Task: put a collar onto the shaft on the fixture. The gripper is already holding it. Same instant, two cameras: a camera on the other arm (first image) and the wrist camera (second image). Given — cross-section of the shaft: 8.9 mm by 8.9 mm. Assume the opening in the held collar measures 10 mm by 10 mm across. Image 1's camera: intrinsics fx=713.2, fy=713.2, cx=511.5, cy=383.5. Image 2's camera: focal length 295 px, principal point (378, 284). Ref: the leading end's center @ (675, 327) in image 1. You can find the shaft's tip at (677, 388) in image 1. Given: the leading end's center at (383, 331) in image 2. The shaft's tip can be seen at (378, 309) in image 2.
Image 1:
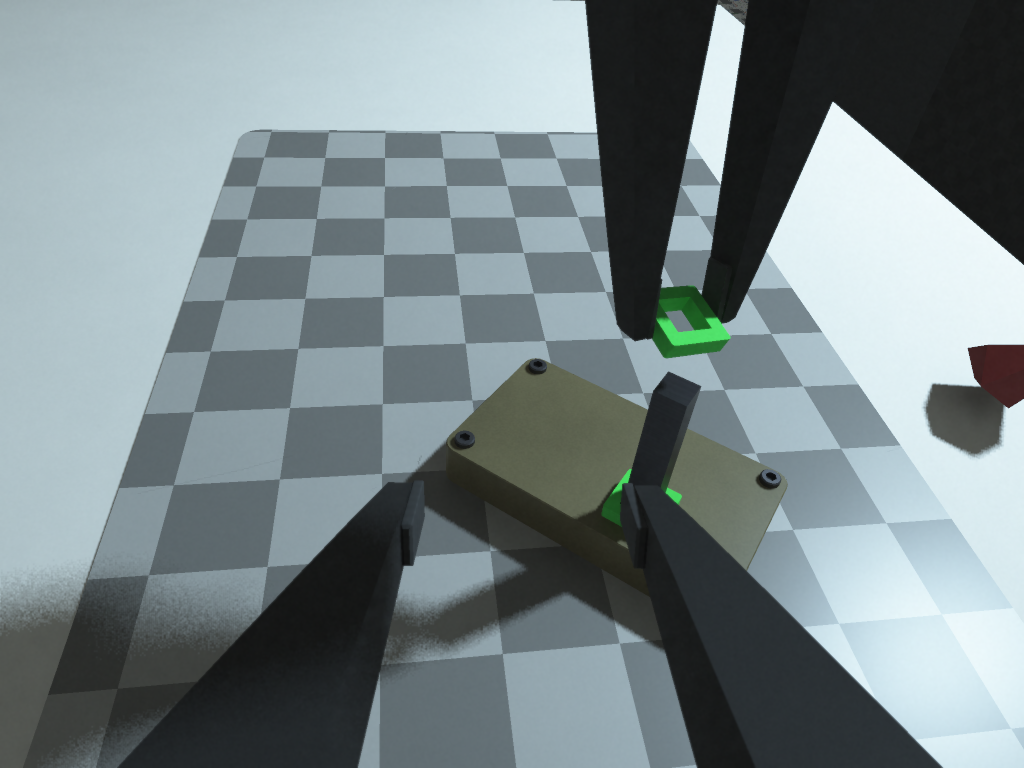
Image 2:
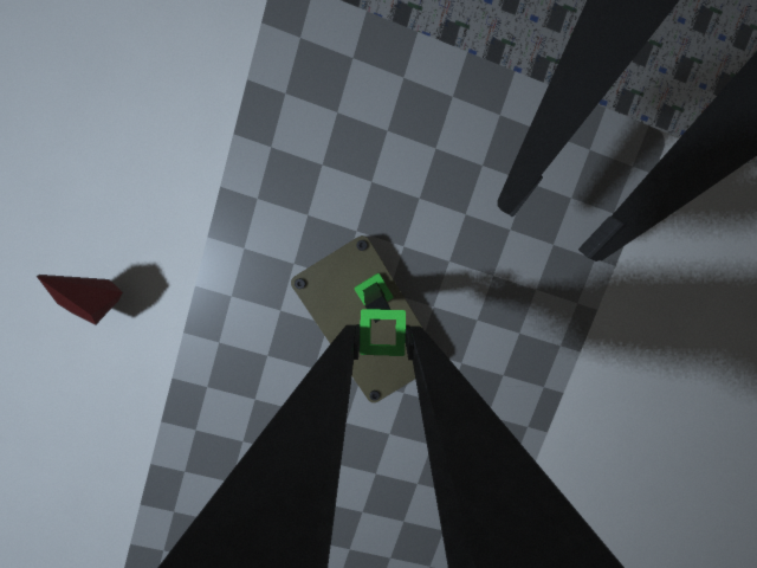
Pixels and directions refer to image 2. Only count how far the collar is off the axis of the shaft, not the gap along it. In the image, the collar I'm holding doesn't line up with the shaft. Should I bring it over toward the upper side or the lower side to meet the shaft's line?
upper

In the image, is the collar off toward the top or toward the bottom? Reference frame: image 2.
Bottom

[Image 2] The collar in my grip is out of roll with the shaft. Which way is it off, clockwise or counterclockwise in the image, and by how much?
Clockwise, by 33°.

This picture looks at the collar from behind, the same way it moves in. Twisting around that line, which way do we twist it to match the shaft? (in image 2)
Counterclockwise.

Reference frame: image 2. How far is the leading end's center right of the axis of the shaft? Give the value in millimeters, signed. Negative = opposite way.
0.9

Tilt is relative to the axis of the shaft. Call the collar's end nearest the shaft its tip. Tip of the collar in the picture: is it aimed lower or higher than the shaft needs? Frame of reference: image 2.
lower

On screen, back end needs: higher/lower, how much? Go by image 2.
Lower, 12°

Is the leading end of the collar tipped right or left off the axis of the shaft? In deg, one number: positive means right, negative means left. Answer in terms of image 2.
9

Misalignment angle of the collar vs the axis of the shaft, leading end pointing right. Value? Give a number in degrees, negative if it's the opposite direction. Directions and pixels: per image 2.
9
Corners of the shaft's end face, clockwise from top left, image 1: (668, 371), (701, 386), (687, 406), (653, 390)
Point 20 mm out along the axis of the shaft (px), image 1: (697, 324)
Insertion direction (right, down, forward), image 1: [-0.06, 0.73, 0.68]
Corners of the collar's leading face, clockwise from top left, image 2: (362, 309), (405, 310), (405, 354), (361, 352)
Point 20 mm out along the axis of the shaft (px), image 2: (382, 321)
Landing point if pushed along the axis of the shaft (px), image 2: (380, 321)
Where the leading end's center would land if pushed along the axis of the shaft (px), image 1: (661, 375)

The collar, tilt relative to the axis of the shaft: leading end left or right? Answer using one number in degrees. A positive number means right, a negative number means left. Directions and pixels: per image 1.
-15

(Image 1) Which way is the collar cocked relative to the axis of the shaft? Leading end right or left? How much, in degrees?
15 deg left
